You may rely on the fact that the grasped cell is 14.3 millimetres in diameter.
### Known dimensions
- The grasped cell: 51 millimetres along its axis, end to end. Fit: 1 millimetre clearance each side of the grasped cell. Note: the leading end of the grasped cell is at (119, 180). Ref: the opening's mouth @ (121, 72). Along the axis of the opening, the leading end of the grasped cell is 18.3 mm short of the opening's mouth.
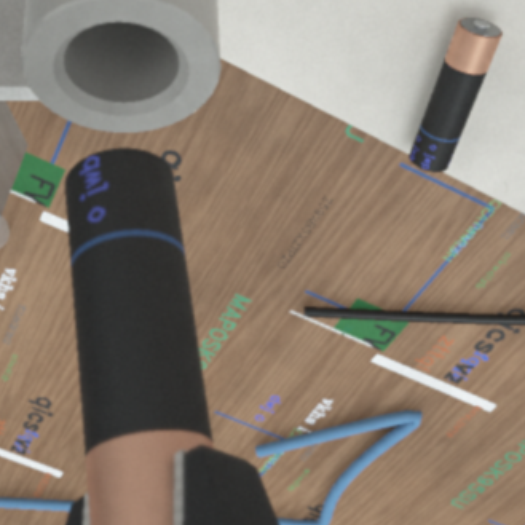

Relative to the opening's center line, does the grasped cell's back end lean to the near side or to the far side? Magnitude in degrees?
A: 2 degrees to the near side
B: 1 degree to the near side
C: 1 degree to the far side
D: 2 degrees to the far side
A
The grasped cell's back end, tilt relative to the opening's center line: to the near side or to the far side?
Near side
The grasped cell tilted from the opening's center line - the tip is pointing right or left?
Left
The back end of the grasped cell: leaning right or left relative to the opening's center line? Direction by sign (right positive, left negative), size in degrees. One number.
+6
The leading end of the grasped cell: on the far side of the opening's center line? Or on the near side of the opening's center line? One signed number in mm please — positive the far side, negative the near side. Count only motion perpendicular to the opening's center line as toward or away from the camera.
0
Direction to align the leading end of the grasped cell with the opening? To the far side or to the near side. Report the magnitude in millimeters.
0 mm
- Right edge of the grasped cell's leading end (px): (173, 177)
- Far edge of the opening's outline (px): (120, 109)
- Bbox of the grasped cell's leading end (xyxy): [64, 145, 173, 212]
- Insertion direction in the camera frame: [-0.01, -0.90, 0.44]
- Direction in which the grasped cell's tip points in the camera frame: [-0.12, -0.88, 0.46]
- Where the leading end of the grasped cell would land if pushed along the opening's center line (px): (121, 72)
